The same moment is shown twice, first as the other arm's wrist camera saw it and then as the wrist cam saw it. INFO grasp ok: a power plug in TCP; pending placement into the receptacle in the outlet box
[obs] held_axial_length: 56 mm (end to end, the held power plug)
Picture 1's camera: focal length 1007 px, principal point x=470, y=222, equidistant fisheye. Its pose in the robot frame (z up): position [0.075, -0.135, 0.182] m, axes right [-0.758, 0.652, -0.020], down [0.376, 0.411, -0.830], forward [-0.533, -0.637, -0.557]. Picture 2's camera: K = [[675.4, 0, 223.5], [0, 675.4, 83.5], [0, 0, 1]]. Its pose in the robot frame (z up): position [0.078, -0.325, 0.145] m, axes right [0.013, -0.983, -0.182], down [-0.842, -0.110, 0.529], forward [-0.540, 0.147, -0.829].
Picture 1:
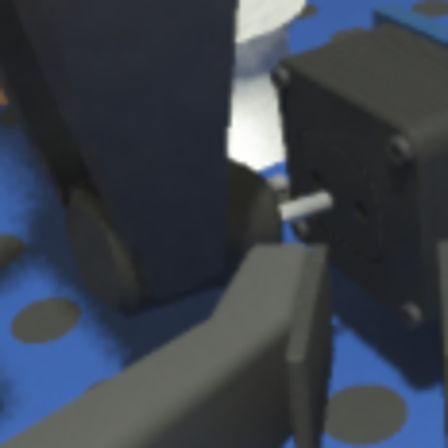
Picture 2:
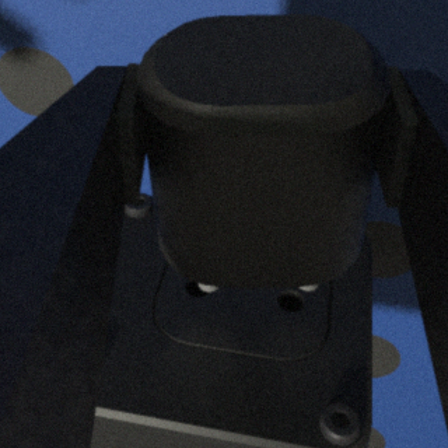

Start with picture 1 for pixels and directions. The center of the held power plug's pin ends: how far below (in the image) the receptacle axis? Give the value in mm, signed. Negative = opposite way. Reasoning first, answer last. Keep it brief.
Tip at x=305, y=191, receptacle at x=338, y=195
Gap along the axis ≈ 7.0 mm
Pushed straight in, it lands at x=329, y=181
Its miss has a component of 16.6 px toward the top of the picture
Scale that way ≈ 4.12 px/mm
Offset = 16.6 / 4.12 = 4.0 mm
Answer: -4.0
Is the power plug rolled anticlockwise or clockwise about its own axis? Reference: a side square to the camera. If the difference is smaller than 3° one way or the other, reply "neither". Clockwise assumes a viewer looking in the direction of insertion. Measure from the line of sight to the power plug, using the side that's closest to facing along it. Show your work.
Across its tip, its midline runs from x=305, y=183 to x=306, y=199
Square to the camera, that would run from x=303, y=183 to x=308, y=199
So it's rolled about 21° clockwise
Answer: clockwise
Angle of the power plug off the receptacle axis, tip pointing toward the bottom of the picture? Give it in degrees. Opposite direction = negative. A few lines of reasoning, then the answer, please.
Tip at x=305, y=191
50 mm back along its center line: x=115, y=248
If it were straight, that would be at x=119, y=274
The difference has a component of 24.7 px toward the top of the picture
At about 4.58 px/mm, that's 24.7 / 4.58 = 5.4 mm
Its back end leans asin(5.4 / 50) = 6° that way, so its tip points toward the bottom of the picture
Answer: 6
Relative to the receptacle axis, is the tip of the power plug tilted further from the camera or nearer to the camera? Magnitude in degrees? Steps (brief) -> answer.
If it were straight, the power plug would be seen about 66° from end-on
It's seen about 61° from end-on
Its back end leans 66 - 61 = 5° nearer to the camera, so its tip points further from the camera
Answer: 5° further
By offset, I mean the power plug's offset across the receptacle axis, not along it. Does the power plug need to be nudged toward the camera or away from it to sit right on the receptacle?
Toward it
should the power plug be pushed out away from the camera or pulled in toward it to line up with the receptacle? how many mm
pulled in toward the camera, 0.9 mm
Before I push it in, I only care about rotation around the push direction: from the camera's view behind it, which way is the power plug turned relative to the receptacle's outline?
Counterclockwise
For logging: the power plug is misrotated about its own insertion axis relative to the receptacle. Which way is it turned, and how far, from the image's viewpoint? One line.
counterclockwise 10 degrees
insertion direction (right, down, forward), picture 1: [0.76, -0.38, 0.53]
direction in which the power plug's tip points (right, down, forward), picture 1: [0.75, -0.26, 0.61]
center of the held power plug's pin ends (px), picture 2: x=258, y=282
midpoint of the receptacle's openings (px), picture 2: x=244, y=293
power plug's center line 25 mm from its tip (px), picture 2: x=260, y=198
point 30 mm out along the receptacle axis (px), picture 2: x=249, y=180
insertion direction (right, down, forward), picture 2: [-0.01, 0.84, 0.54]
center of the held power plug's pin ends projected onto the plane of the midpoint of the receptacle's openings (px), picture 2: x=257, y=307
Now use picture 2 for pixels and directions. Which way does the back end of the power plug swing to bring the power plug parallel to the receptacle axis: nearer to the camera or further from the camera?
further
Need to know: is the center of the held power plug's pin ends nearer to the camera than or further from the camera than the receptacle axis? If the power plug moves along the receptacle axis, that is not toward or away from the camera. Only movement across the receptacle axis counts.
nearer
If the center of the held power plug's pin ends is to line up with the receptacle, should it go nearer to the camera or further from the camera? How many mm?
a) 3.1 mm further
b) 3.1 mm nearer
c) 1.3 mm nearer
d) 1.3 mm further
a
